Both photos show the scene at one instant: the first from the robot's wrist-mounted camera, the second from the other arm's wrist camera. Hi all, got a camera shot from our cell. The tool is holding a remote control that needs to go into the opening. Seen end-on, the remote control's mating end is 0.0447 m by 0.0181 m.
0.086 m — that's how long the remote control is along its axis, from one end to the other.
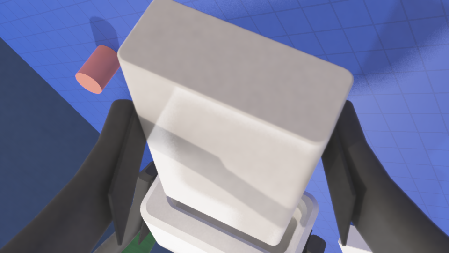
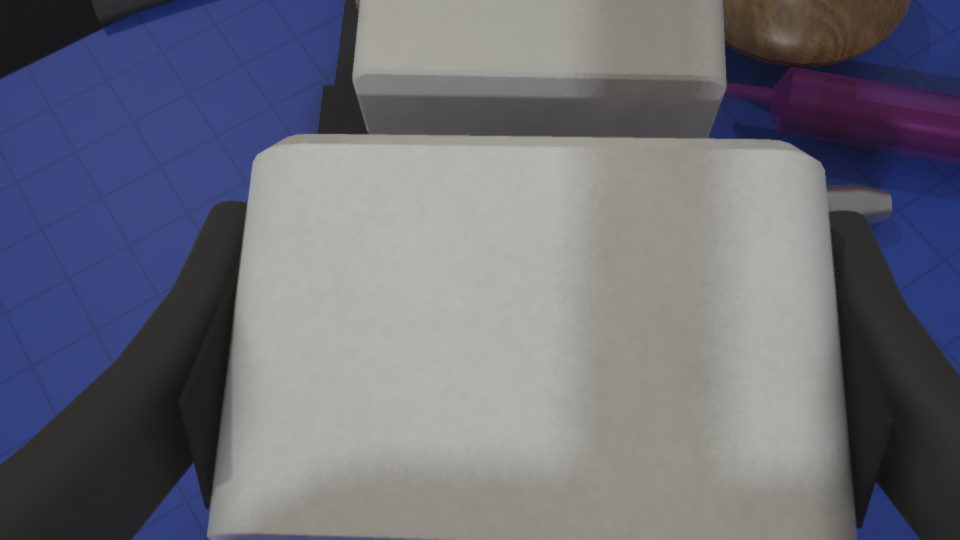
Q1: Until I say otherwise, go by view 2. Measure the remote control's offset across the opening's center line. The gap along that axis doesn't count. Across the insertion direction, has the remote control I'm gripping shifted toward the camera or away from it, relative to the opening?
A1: It has shifted toward the camera.
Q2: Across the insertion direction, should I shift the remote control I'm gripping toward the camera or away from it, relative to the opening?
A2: I should shift it away from the camera.
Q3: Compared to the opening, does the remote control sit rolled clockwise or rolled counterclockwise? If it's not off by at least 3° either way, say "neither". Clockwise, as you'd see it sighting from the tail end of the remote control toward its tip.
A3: neither
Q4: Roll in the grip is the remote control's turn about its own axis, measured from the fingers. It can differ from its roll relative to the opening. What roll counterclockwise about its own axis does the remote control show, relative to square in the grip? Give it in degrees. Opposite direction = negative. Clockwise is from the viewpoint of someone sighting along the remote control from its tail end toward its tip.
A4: -25.4
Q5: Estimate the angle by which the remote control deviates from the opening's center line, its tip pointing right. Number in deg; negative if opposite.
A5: -0.5
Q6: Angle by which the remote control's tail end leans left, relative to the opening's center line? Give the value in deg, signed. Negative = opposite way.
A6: -0.5
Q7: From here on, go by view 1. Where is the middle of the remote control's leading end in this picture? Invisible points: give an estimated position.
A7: [229, 197]
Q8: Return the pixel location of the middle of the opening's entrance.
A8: [236, 202]
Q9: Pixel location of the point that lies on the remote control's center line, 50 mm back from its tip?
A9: [231, 139]
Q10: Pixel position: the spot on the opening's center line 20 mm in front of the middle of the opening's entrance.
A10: [237, 184]
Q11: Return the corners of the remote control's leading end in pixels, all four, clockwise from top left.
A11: [185, 152], [295, 202], [276, 246], [163, 192]
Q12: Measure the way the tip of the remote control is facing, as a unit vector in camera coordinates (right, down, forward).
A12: [0.00, 0.43, 0.90]
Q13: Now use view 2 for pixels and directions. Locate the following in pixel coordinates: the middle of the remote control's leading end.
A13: [536, 113]
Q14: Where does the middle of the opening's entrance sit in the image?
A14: [547, 207]
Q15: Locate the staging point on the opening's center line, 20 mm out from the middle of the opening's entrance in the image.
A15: [549, 66]
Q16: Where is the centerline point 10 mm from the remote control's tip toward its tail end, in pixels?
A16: [538, 44]
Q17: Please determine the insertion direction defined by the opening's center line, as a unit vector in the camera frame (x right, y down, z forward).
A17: [-0.03, 0.94, -0.35]
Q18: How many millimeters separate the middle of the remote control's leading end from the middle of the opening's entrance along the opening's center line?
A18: 11.6 mm
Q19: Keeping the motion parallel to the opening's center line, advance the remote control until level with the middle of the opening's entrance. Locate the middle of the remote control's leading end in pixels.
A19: [535, 197]
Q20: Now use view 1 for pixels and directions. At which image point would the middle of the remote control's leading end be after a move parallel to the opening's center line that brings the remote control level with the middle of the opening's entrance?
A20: [229, 207]
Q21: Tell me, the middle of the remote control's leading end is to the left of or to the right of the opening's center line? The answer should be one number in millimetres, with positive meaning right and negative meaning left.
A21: -2.6
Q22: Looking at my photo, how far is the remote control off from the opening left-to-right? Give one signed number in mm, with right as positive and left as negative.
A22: -2.6 mm
